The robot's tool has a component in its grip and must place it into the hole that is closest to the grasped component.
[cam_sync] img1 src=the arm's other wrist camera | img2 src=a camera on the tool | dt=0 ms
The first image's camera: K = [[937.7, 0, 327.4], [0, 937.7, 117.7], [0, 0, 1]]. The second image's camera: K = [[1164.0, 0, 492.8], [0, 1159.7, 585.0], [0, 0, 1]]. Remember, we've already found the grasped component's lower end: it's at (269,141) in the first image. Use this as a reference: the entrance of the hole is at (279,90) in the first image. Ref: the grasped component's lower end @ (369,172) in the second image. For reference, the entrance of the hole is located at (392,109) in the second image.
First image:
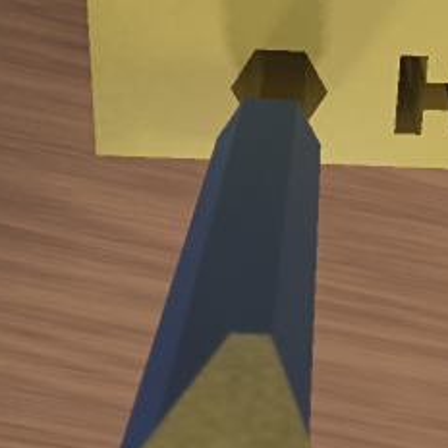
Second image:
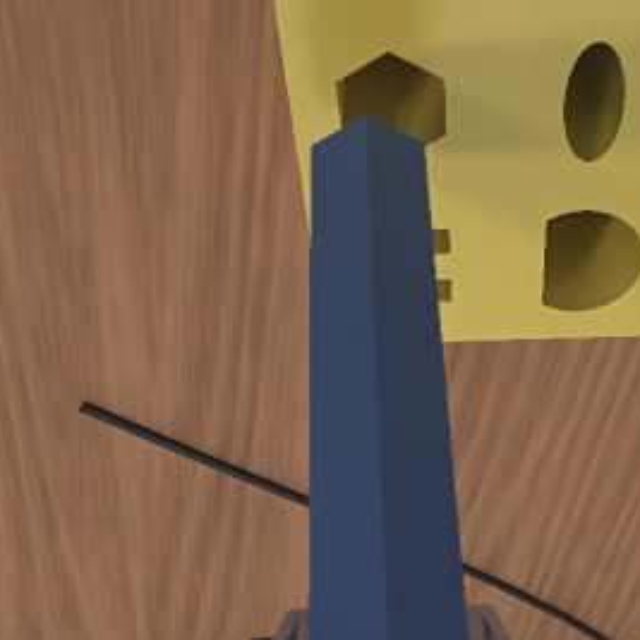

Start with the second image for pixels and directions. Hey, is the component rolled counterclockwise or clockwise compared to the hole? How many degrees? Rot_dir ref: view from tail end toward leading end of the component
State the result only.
1° clockwise

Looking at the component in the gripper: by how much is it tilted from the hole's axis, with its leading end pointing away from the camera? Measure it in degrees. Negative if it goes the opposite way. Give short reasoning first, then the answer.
If it were straight, the component would be seen about 36° from end-on
It's seen about 36° from end-on
Its tail end leans 36 - 36 = 0°
Final answer: 0

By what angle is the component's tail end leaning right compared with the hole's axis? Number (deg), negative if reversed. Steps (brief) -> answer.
Leading end at (369,172)
50 mm back along its center line: (379,408)
If it were straight, that would be at (364,412)
The difference has a component of 15.5 px right
At about 7.71 px/mm, that's 15.5 / 7.71 = 2.0 mm
Its tail end leans asin(2.0 / 50) = 2° that way, so its leading end points left
Final answer: 2
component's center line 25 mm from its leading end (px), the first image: (258,199)
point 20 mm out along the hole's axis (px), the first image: (274,130)
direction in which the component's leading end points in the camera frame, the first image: [0.01, -0.36, 0.93]
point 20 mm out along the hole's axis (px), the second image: (392,186)
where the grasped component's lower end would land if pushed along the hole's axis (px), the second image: (371,103)
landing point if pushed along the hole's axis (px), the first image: (273,105)

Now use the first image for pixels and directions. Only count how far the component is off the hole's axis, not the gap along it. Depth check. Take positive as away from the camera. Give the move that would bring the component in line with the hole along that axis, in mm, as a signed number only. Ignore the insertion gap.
-3.5
